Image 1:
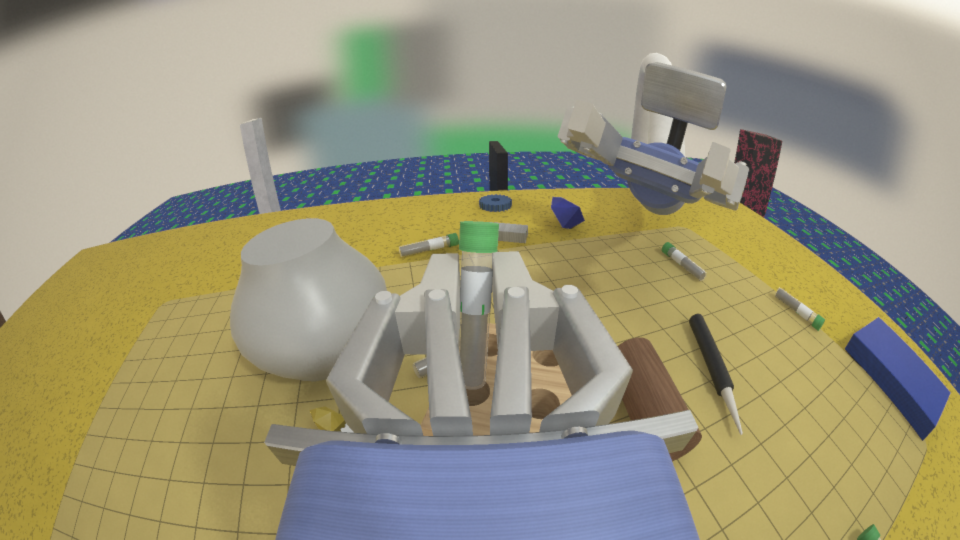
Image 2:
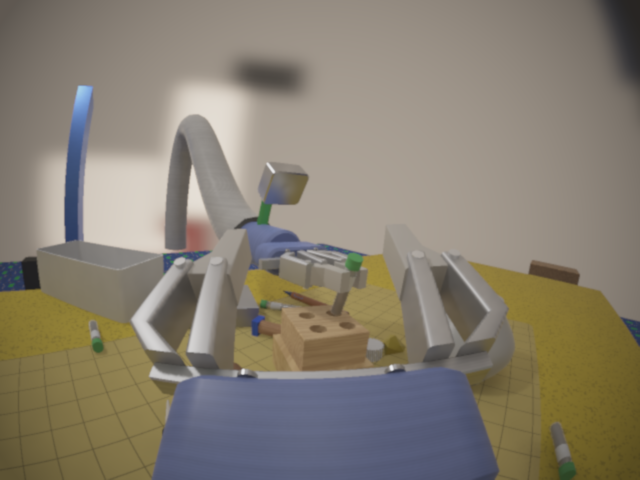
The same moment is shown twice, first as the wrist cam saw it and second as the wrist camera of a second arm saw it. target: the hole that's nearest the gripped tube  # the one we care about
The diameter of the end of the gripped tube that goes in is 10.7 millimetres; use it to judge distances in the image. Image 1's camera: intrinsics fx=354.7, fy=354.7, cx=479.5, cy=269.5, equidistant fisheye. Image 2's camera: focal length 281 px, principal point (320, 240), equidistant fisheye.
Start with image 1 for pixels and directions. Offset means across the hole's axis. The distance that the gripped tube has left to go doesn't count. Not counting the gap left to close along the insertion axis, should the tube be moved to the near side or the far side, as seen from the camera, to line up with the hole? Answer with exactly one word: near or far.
near
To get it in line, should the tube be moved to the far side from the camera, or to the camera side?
To the camera side, 2.3 mm.
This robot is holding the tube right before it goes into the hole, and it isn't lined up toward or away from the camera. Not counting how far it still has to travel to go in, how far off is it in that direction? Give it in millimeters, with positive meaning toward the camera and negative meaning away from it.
-2.3 mm
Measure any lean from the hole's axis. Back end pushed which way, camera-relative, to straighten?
Toward the camera.
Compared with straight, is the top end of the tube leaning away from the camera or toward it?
Away
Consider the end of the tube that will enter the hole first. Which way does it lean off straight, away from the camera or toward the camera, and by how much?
Toward the camera, 20°
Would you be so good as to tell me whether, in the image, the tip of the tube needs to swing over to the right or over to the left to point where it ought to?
It needs to swing 5° over to the right.
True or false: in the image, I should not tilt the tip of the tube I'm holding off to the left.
True
